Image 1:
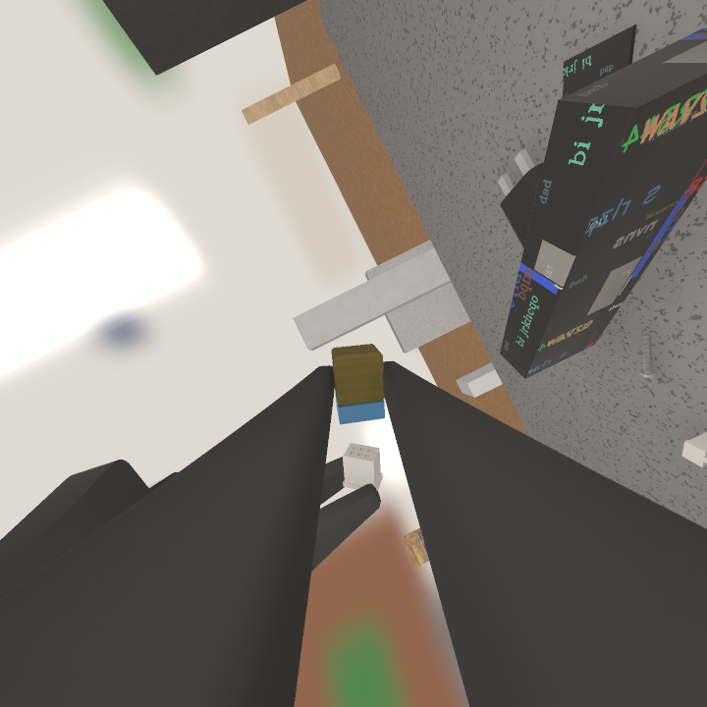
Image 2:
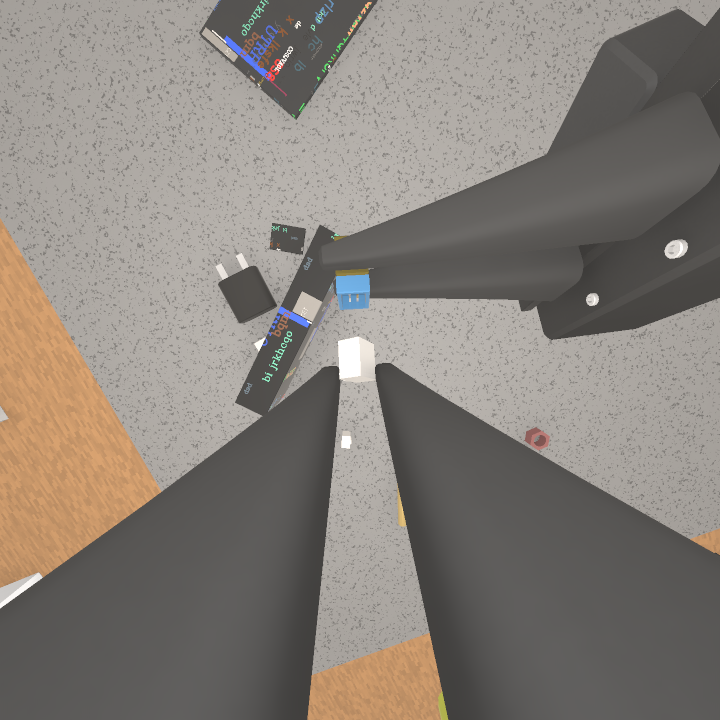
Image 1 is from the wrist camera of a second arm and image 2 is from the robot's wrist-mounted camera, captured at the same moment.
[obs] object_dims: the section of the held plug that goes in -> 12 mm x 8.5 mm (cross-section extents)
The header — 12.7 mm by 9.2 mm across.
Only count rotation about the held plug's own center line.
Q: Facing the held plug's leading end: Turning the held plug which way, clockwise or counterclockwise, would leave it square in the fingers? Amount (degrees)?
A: 28° counterclockwise
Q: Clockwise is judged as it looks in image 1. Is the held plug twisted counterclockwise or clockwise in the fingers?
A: Clockwise
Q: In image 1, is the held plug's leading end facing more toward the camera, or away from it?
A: Toward
